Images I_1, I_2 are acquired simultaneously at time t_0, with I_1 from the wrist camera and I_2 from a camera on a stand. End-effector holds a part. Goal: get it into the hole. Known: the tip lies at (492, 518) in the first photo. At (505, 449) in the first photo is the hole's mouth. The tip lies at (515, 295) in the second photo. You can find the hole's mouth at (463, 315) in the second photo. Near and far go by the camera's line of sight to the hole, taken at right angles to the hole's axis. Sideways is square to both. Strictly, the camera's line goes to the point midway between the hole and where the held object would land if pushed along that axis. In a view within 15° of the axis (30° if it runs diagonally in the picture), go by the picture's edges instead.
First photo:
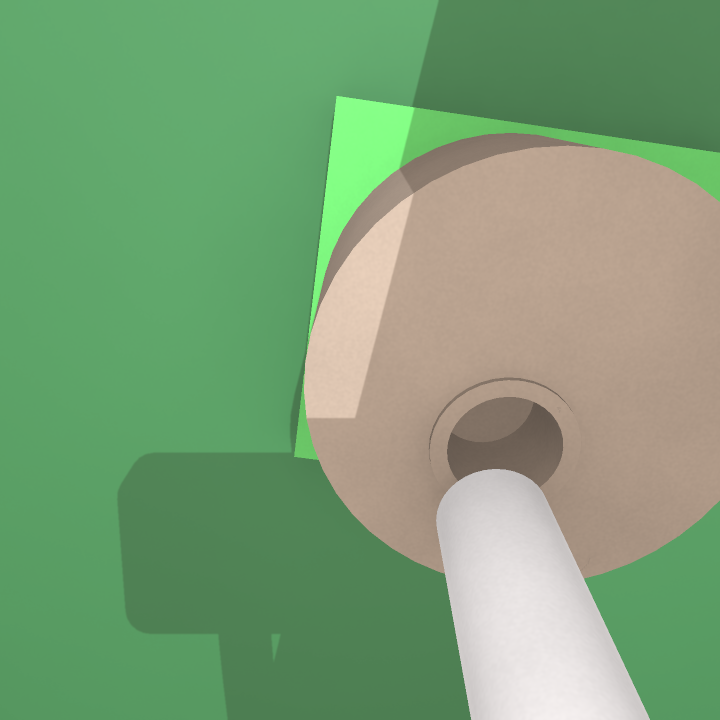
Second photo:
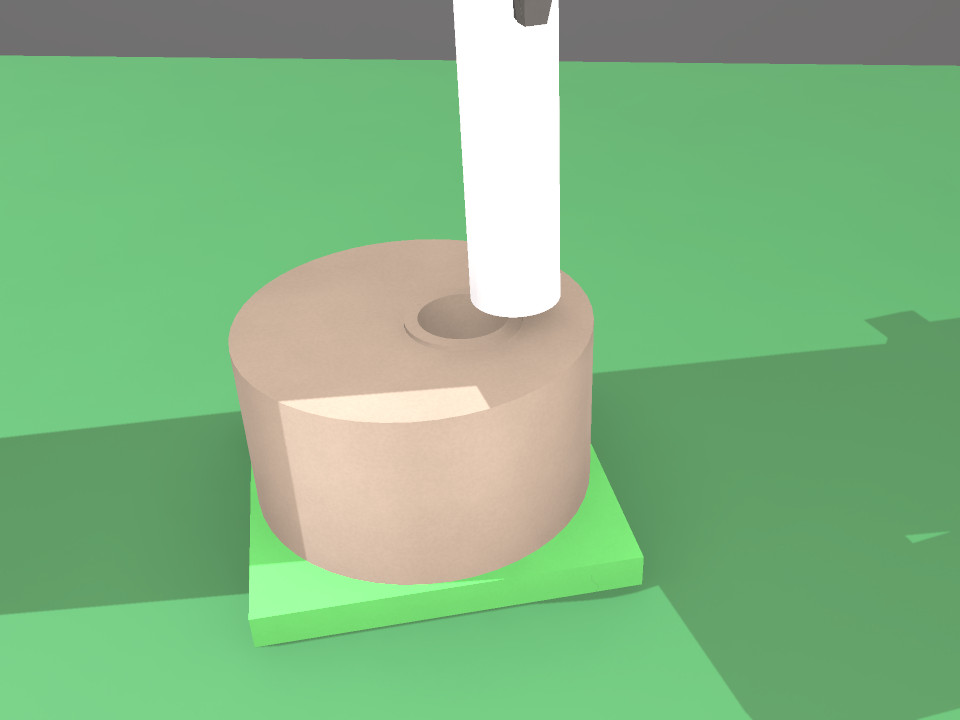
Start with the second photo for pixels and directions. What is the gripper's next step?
Move the part 12.7 mm left and 1.8 mm to the near side. Then slide it straight in.
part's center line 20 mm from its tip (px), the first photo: (514, 588)
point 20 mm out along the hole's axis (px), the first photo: (528, 509)
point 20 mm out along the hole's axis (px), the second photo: (459, 239)
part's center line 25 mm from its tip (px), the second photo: (512, 197)
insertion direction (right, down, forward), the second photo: [0.04, 0.85, 0.53]
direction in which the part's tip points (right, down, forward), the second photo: [0.05, 0.85, 0.53]
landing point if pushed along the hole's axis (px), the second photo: (515, 310)
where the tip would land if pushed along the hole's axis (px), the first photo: (488, 506)

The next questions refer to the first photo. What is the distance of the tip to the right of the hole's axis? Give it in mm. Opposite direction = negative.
-6.4

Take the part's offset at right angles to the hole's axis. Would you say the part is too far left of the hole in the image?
Yes
